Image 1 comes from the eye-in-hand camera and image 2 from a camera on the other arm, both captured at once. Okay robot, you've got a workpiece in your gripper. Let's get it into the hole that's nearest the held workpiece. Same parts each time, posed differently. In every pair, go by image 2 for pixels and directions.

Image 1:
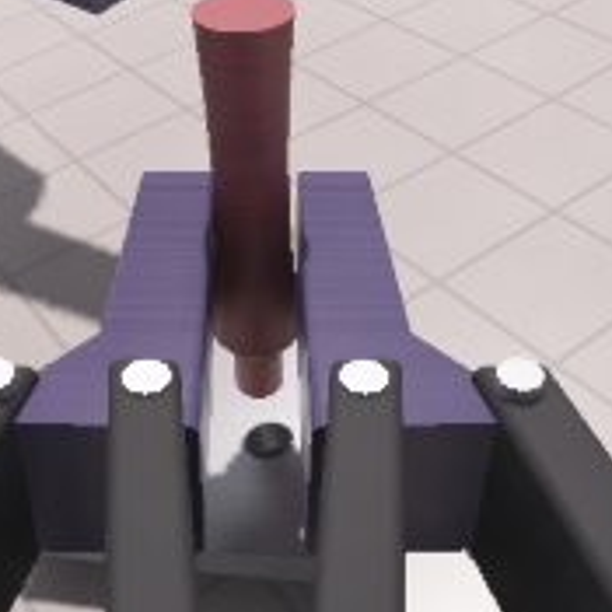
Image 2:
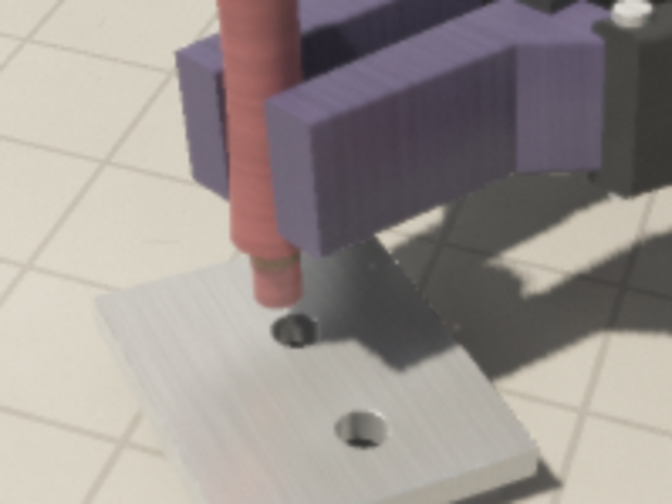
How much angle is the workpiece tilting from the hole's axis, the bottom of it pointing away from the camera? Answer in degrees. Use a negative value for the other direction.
-5.5
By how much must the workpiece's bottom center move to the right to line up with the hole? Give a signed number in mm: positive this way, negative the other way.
2.7
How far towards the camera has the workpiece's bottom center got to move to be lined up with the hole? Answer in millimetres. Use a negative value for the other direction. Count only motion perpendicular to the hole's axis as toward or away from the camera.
-2.2
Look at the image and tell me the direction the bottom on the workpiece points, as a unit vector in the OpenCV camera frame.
[0.06, 0.79, 0.61]

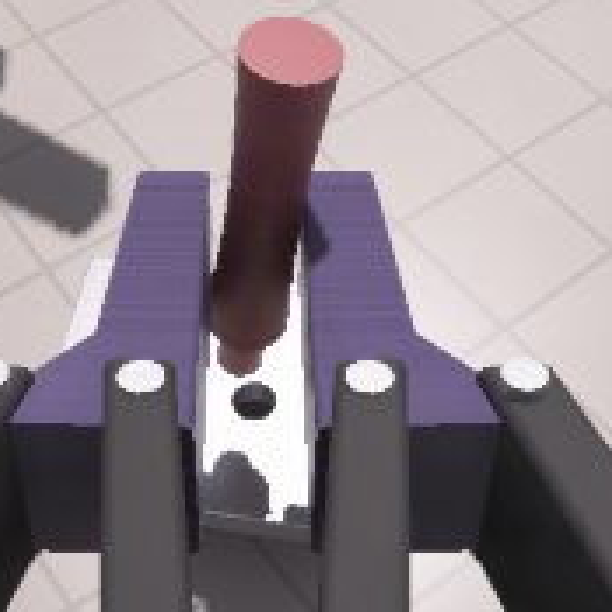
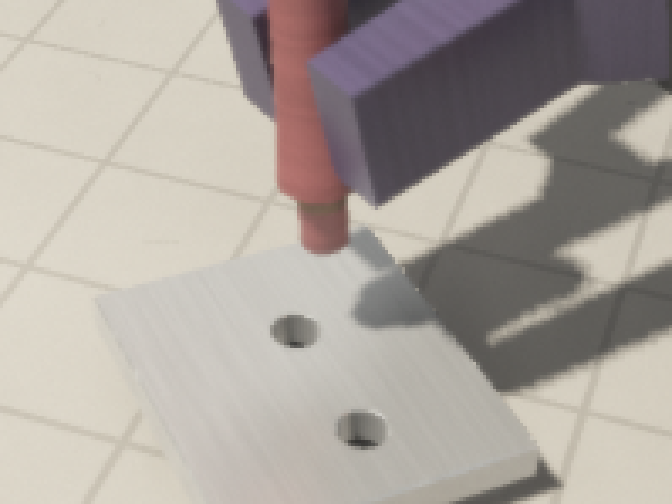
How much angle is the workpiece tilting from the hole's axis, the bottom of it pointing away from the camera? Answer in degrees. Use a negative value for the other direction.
-3.6
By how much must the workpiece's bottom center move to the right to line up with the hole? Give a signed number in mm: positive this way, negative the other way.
-3.4
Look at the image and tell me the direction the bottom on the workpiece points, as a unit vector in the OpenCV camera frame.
[0.08, 0.77, 0.63]

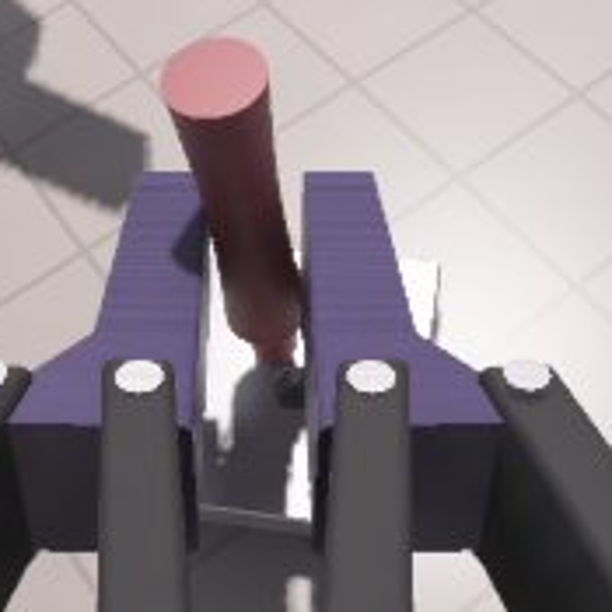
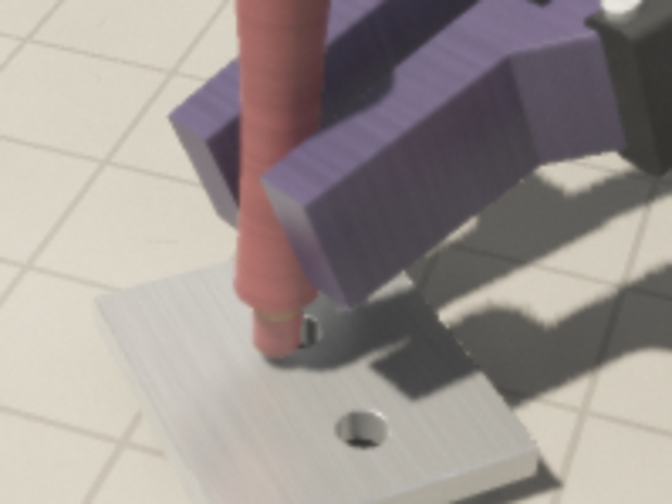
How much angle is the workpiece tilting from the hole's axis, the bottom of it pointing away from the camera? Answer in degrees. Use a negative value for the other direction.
-0.5
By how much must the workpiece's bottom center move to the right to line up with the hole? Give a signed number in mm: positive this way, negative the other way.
2.8
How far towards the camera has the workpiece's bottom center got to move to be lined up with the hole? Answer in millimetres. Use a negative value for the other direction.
-5.6
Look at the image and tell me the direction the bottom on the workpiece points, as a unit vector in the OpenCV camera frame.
[-0.01, 0.74, 0.68]

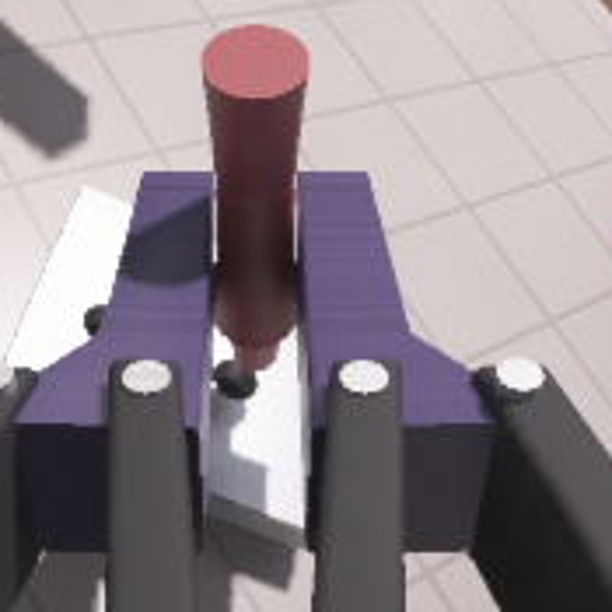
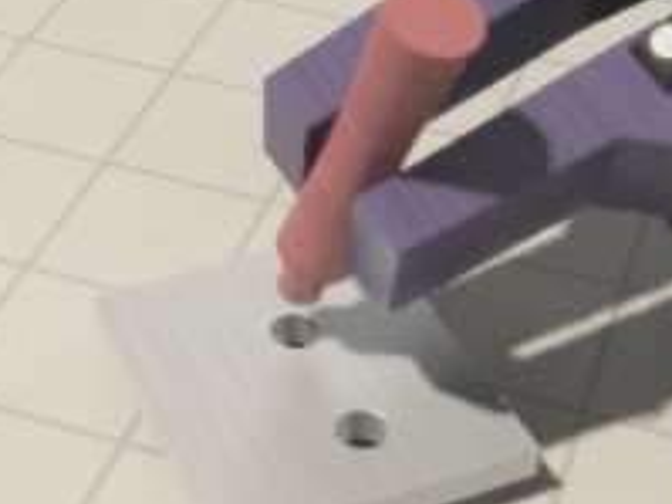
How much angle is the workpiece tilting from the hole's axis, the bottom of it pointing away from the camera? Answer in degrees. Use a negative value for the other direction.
16.9
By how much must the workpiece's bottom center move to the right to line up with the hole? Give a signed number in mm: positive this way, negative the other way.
-0.1
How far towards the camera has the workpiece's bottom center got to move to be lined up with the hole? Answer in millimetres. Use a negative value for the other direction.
0.1
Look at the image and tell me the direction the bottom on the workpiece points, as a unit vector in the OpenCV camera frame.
[-0.24, 0.48, 0.84]
